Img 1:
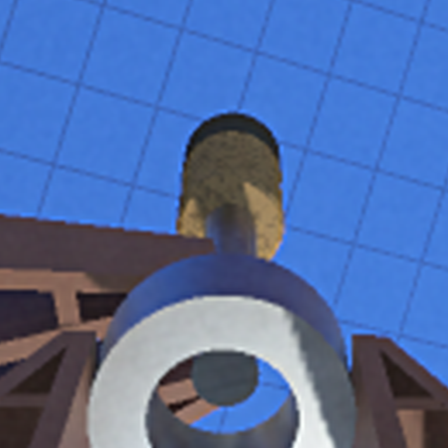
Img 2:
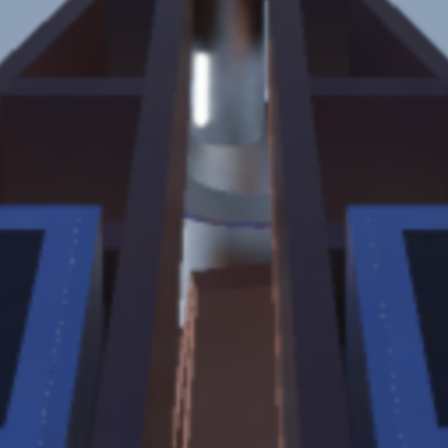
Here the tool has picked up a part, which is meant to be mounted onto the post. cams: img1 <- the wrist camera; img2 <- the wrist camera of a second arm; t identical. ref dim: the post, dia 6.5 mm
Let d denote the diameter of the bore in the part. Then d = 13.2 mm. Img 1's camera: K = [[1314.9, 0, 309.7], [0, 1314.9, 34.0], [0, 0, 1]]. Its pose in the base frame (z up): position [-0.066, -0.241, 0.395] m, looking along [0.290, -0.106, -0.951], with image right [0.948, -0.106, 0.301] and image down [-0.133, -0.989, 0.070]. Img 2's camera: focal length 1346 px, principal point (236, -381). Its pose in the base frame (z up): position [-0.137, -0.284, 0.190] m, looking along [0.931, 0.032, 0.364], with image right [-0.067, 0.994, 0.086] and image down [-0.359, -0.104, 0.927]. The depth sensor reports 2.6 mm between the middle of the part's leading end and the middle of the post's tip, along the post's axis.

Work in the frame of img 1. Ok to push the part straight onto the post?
Yes. It's lined up and straight, so guide it straight on.
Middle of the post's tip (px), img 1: (225, 376)
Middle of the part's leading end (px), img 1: (224, 367)
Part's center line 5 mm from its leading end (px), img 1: (223, 393)
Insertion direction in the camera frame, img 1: [-0.05, -0.21, 0.98]
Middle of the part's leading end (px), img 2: (250, 155)
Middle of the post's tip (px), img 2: (227, 129)
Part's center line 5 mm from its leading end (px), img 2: (249, 208)
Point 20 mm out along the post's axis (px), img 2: (225, 339)
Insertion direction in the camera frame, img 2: [0.01, -1.00, -0.10]
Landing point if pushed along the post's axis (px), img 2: (250, 128)
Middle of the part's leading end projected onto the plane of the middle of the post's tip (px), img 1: (224, 355)
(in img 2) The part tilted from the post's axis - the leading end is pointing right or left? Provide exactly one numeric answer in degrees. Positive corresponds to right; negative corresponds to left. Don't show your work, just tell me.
0
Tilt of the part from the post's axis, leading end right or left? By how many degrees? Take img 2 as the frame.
0°
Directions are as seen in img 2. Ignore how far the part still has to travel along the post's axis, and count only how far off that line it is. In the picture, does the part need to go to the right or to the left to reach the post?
It needs to go to the left.
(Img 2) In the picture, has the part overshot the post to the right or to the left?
It has overshot to the right.
